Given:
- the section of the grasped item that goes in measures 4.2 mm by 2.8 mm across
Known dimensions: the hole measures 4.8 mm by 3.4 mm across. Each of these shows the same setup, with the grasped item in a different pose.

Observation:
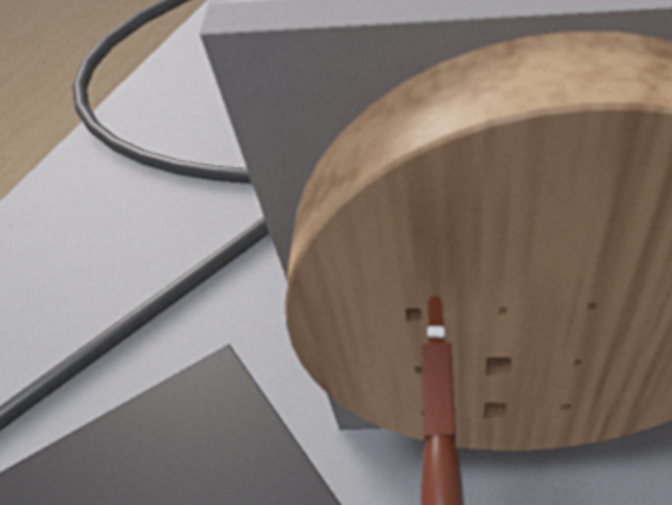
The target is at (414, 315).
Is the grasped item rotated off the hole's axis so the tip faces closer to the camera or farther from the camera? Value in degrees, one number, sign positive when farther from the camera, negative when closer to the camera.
-5

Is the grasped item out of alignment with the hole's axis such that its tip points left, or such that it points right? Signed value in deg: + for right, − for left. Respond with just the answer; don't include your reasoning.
0

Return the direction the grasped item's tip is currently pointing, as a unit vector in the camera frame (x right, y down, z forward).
[-0.03, -0.88, 0.48]

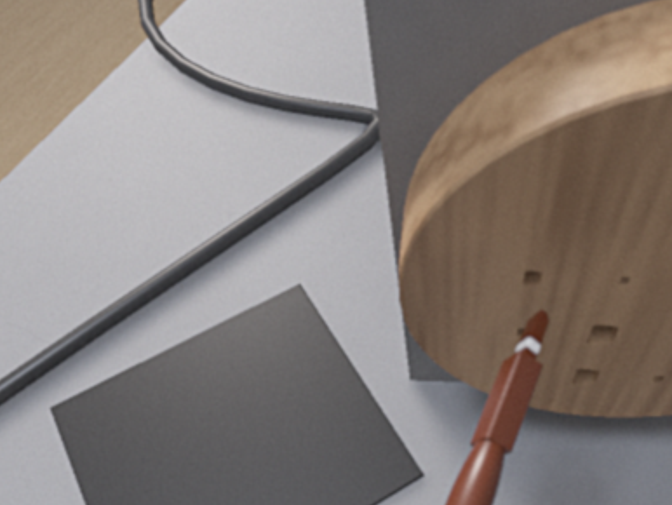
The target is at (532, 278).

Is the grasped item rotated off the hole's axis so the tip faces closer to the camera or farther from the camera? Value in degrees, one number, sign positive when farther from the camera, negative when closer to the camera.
3

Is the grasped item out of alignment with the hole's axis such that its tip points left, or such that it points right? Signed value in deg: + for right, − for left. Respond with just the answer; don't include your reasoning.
19

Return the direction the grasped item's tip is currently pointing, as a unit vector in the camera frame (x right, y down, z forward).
[0.37, -0.81, 0.45]

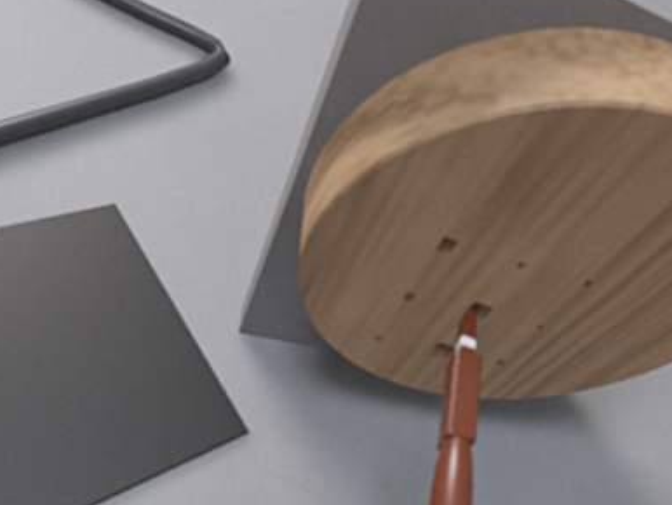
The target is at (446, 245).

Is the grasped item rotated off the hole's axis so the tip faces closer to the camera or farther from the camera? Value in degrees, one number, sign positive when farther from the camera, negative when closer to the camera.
7

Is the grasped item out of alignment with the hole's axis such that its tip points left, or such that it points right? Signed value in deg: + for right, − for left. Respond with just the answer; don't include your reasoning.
7

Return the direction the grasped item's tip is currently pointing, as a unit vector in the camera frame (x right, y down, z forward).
[0.10, -0.82, 0.57]

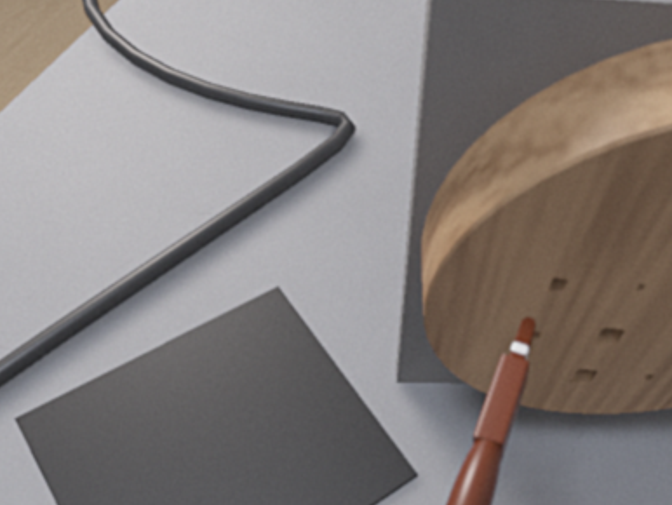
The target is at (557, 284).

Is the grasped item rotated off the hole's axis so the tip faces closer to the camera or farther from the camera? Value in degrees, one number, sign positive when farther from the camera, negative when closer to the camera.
10

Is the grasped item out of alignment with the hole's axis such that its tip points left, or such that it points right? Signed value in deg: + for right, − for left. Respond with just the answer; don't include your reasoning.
19

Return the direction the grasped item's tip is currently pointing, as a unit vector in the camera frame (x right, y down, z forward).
[0.33, -0.78, 0.53]

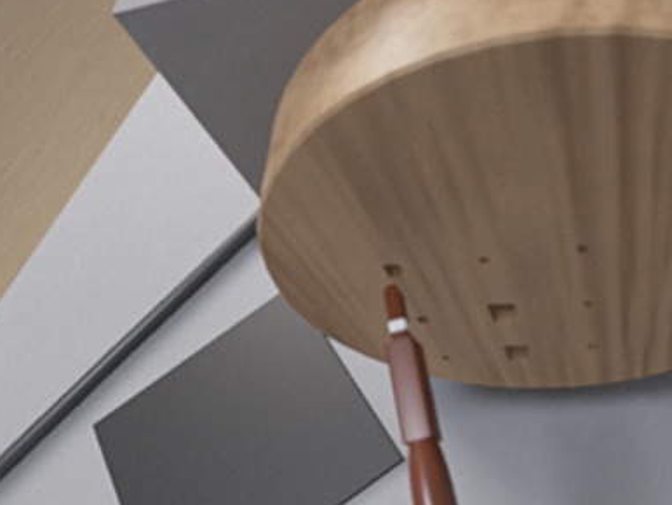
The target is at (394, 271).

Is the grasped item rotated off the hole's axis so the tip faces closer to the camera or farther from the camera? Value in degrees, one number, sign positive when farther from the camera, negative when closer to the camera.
-3

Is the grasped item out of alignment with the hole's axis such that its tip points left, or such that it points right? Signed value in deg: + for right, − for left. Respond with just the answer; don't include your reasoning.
-14

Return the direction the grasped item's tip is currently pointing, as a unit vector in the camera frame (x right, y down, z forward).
[-0.20, -0.92, 0.34]

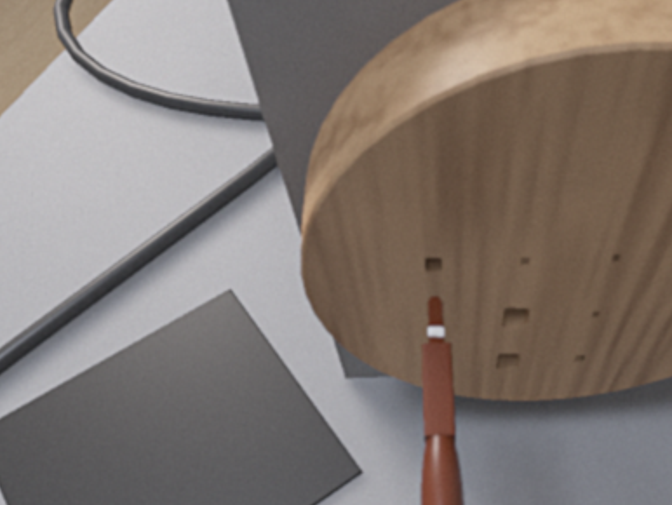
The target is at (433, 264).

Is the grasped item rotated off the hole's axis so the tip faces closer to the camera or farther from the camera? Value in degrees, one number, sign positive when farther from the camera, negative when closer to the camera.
0

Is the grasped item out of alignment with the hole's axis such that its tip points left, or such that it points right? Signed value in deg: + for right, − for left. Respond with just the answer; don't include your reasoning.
0

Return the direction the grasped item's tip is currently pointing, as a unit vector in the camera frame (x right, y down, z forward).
[-0.03, -0.88, 0.48]

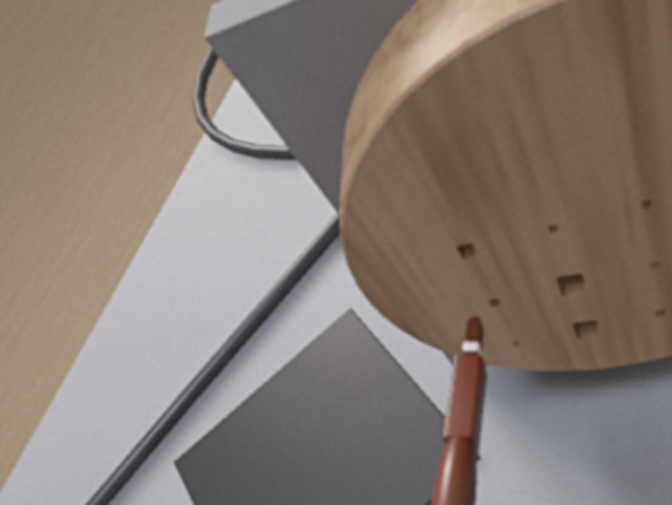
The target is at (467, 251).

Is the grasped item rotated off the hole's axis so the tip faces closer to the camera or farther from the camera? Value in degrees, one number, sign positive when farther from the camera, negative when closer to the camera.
9

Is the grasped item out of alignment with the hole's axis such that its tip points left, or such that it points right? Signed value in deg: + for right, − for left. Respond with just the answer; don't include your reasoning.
8

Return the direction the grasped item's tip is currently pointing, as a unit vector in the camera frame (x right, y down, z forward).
[0.13, -0.79, 0.60]

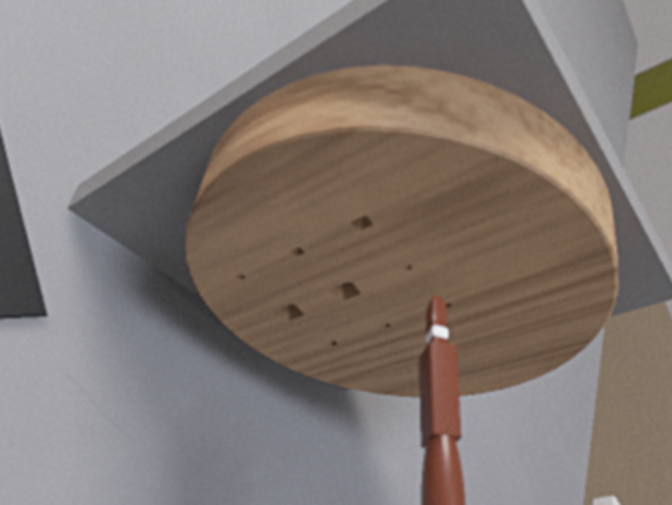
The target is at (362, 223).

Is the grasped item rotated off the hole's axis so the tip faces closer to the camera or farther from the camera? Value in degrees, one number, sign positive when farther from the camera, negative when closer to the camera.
-1

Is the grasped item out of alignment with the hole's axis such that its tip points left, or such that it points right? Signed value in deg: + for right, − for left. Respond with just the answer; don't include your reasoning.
-6

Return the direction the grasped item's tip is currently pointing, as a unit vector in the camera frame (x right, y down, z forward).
[-0.03, -0.88, 0.48]
